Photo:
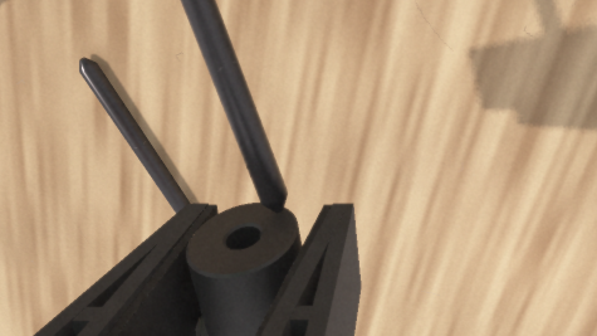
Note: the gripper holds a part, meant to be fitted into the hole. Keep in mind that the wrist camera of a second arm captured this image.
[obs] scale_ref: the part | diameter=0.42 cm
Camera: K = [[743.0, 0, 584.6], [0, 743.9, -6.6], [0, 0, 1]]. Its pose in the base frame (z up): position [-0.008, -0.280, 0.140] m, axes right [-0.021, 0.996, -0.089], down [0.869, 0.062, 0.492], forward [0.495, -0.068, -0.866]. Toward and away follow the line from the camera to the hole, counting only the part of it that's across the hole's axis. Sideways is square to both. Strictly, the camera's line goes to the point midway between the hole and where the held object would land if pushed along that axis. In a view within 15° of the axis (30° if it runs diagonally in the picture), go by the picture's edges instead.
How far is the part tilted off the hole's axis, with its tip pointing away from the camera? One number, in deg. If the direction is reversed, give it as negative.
-8

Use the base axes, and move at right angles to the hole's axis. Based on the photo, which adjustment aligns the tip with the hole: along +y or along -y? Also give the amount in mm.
3.1 mm -y

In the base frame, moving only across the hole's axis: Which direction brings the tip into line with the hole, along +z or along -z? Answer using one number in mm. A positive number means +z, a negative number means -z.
5.7

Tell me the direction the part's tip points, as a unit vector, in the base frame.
[0.98, 0.19, 0.11]

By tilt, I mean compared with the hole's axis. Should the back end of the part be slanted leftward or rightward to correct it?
It should be slanted rightward.

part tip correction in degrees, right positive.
-8

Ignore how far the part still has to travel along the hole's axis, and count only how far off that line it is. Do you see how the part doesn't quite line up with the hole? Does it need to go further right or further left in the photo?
It needs to go further left.

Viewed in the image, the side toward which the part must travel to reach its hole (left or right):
Left

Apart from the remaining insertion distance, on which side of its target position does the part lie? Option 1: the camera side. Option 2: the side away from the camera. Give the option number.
2

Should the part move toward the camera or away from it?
toward

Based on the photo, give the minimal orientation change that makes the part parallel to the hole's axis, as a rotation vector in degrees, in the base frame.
[1, 3, -11]

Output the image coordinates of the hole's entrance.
(243, 236)

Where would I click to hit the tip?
(279, 210)

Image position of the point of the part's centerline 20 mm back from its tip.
(237, 102)

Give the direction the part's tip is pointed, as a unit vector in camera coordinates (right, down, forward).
[0.16, 0.91, 0.37]

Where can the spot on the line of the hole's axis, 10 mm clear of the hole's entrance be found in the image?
(231, 184)

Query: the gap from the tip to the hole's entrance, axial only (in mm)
0.3

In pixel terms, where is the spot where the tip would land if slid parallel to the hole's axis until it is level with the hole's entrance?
(279, 211)

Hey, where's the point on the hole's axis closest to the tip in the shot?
(242, 234)
